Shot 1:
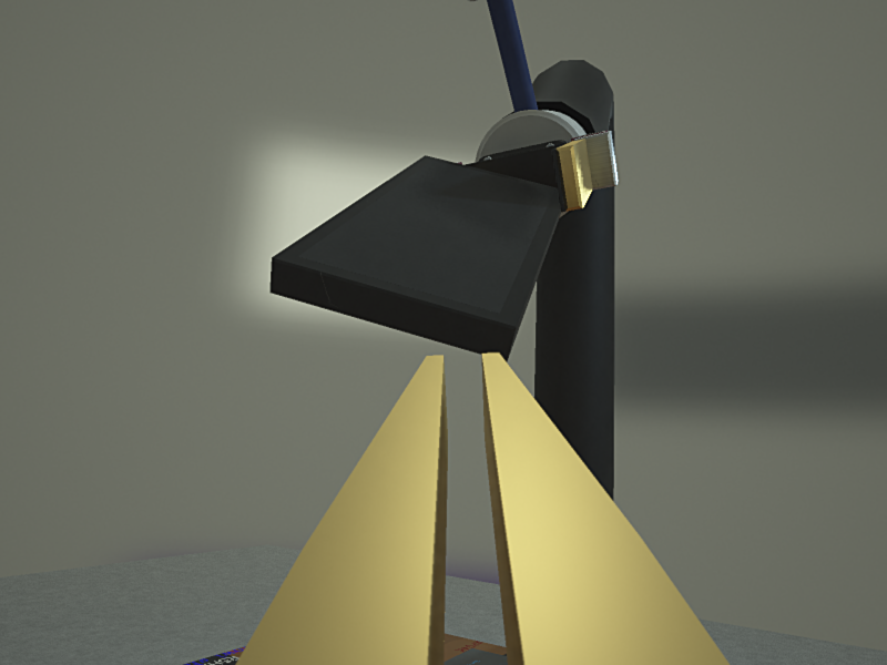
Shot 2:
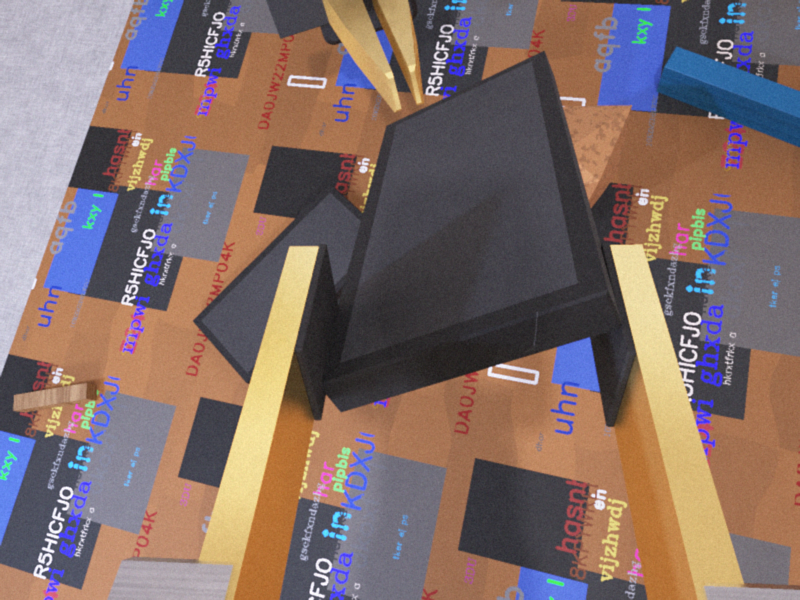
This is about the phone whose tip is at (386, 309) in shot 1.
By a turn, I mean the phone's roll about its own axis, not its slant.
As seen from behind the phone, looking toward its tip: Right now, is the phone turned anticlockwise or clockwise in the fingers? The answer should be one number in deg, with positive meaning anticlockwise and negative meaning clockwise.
25
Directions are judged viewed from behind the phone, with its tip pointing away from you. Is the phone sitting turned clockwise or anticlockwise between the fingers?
anticlockwise
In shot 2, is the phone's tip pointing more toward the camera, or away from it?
away
